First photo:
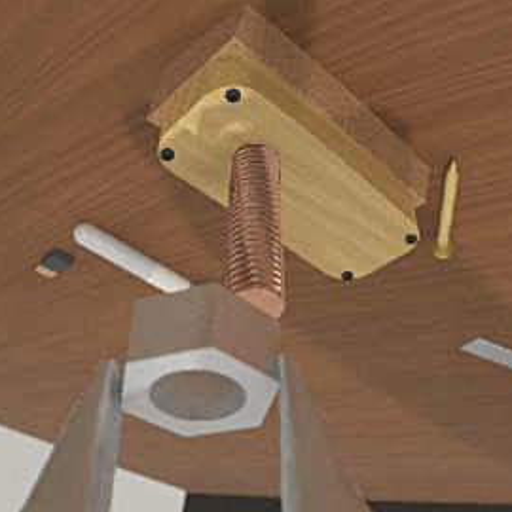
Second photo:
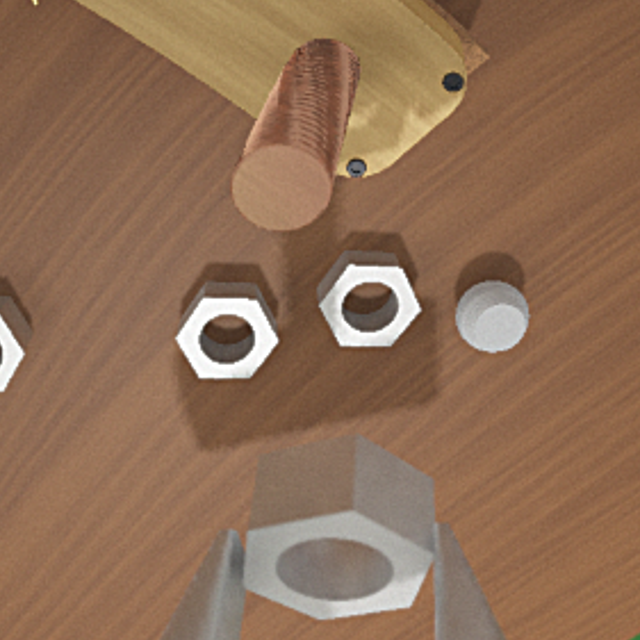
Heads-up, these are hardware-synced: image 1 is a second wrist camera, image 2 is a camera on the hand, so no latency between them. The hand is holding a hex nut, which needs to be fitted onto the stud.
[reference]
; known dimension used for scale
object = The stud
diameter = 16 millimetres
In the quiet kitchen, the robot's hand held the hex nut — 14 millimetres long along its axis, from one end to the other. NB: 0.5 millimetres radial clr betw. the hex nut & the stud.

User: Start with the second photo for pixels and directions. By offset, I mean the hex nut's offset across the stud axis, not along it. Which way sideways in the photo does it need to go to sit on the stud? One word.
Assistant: left
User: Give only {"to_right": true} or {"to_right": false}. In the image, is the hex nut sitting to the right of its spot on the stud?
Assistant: {"to_right": true}
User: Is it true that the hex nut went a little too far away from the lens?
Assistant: Yes
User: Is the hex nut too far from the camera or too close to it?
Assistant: Too far from the camera, by 31.6 mm.
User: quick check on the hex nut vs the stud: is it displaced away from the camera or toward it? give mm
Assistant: away from the camera, 31.6 mm
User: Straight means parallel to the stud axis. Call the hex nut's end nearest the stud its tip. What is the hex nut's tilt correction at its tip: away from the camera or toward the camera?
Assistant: The tip needs 2° away from the camera.
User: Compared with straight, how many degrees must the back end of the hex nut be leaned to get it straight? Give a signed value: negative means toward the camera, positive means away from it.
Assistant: -2°
